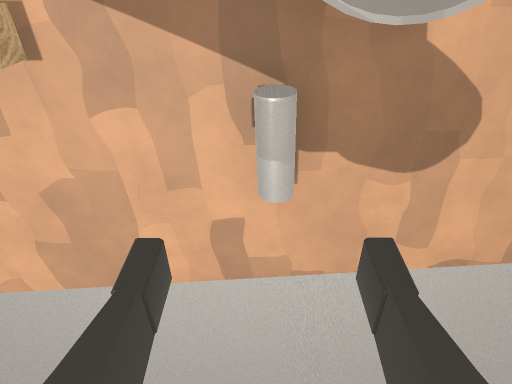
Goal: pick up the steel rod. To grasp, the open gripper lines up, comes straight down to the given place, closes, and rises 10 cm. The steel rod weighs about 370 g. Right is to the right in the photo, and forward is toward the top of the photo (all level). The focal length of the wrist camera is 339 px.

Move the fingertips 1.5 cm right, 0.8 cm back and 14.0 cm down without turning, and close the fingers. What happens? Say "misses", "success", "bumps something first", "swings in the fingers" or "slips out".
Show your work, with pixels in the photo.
Open fingertips: (238, 120) and (331, 120)
Their height above the table: 0.9 cm
Way in: clear.
The fingers overlap it by 1.9 cm from their tips.
Width at the pads: 2.8 cm
Once gripped, the pads press on it head-on.
Weight: about 370 g
Center of mass: (275, 146), 1.7 cm horizontally from the middle of where it's gripped
The pads can hold that.
Answer: success

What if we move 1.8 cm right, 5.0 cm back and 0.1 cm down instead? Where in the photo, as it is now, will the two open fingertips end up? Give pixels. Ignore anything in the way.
(229, 341) and (382, 342)

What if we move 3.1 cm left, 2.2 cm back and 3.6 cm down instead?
(125, 235) and (263, 235)
